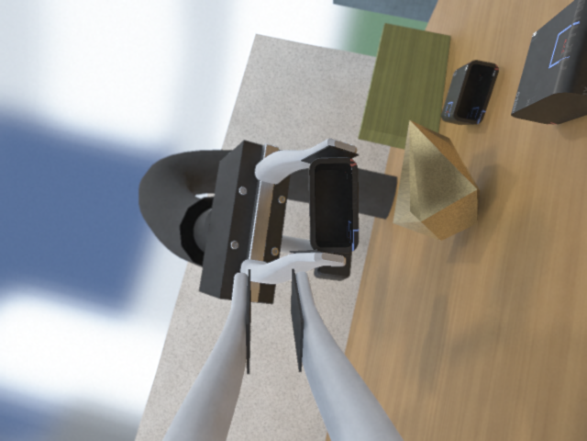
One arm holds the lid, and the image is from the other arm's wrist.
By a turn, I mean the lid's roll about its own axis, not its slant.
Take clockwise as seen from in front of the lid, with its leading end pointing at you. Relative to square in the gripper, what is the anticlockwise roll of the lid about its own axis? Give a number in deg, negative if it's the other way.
8
